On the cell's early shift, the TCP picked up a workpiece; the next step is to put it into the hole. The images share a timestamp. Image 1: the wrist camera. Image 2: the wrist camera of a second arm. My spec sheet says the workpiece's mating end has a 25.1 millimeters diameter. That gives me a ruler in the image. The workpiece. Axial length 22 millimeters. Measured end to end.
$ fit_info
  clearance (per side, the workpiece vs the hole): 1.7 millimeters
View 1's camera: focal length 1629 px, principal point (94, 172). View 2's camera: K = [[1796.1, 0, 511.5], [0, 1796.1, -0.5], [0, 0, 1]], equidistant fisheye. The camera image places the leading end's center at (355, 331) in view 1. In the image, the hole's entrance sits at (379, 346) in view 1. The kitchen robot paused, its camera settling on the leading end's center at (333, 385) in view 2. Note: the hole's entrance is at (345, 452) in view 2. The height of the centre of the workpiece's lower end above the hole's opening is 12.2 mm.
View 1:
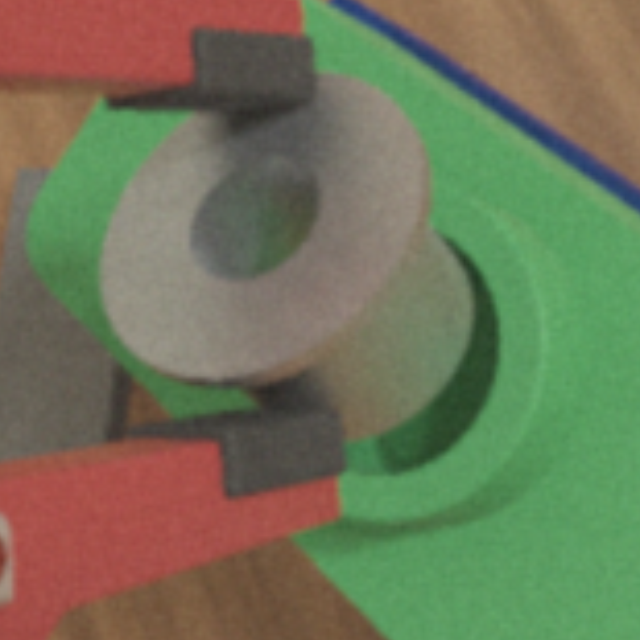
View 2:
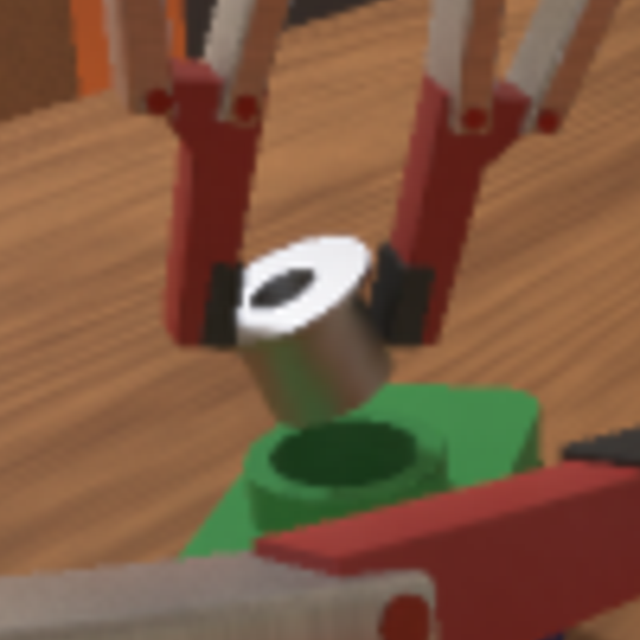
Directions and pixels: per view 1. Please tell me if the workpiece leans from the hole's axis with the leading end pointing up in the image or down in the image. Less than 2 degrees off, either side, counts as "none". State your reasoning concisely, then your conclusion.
Leading end at (355, 331)
20 mm back along its center line: (264, 230)
If it were straight, that would be at (248, 300)
The difference has a component of 72.6 px up in the image
At about 10.59 px/mm, that's 72.6 / 10.59 = 6.9 mm
Its rear end leans asin(6.9 / 20) = 20° that way, so its leading end points down in the image
Final answer: down
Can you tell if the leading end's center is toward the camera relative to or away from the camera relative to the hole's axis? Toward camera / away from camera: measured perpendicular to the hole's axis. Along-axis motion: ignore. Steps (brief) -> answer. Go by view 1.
View 1: leading end at (355, 331), hole at (379, 346)
View 2: leading end at (333, 385), hole at (345, 452)
Let g be the gap along the axis, d the offset away from view 1's camera, and s the offset downward in view 1
s ≈ -0.9 mm
In view 1 it looks 2.7 mm out along the axis: 0.5 g + 0.87 d = 2.7
In view 2 it looks 12.7 mm out along the axis: 0.9 g - 0.44 d + 0.03 s = 12.7
Solving: g = 12.2 mm, d = -3.9 mm
Final answer: toward
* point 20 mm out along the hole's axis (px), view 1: (281, 318)
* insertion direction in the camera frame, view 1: [0.62, 0.22, 0.75]
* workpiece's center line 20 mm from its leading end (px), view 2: (287, 299)
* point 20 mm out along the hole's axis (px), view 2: (336, 355)
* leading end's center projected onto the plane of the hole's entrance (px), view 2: (338, 444)
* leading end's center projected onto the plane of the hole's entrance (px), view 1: (412, 347)
